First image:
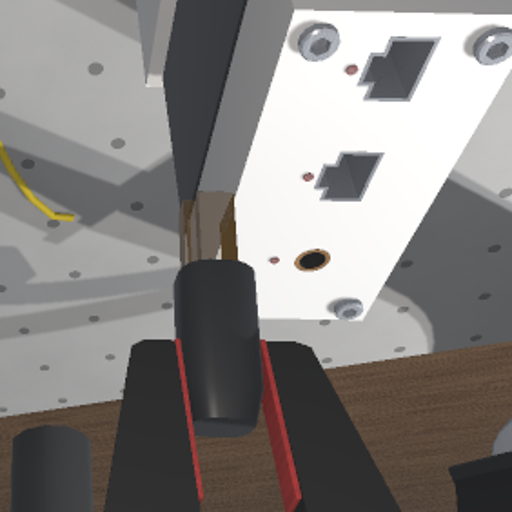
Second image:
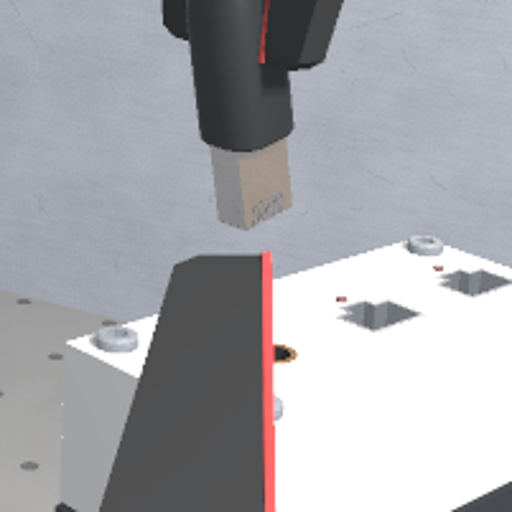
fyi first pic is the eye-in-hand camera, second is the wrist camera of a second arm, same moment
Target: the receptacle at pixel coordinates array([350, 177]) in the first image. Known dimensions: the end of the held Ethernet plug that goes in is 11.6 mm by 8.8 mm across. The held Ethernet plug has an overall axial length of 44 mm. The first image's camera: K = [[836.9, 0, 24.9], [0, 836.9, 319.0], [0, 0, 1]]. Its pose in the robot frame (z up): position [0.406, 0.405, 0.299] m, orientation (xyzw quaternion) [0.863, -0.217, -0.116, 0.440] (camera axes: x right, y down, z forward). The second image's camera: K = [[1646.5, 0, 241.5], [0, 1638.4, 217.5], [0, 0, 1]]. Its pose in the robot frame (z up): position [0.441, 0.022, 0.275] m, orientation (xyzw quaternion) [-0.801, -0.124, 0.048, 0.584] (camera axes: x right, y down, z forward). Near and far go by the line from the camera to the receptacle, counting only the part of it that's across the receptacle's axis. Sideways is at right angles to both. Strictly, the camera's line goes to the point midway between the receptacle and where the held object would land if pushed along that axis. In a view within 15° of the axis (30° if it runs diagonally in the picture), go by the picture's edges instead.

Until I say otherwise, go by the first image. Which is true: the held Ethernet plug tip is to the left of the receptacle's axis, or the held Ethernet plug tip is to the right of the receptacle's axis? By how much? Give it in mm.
27.0 mm left
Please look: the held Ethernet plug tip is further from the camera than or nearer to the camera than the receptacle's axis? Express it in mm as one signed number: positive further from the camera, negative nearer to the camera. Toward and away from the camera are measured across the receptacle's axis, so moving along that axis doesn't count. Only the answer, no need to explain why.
-12.0
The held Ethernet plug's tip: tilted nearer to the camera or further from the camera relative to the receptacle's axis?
nearer
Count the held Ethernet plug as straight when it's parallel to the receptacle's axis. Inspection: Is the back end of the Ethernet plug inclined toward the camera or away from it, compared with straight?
The back end is inclined 10° away from the camera.
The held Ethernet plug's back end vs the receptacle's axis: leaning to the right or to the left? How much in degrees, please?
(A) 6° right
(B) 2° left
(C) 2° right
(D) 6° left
D
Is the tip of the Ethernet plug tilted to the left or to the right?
The tip is tilted to the right.
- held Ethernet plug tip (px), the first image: (209, 207)
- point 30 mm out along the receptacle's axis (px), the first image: (387, 296)
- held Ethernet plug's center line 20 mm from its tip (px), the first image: (214, 300)
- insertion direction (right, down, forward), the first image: [0.01, -0.81, 0.59]
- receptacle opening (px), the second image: (381, 315)
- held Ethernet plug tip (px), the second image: (255, 214)
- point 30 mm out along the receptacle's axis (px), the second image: (399, 139)
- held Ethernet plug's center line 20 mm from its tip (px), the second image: (244, 107)
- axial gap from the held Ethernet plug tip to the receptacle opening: 9.2 mm
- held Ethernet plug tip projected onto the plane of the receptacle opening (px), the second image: (252, 264)
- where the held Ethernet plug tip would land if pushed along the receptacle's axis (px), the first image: (203, 173)
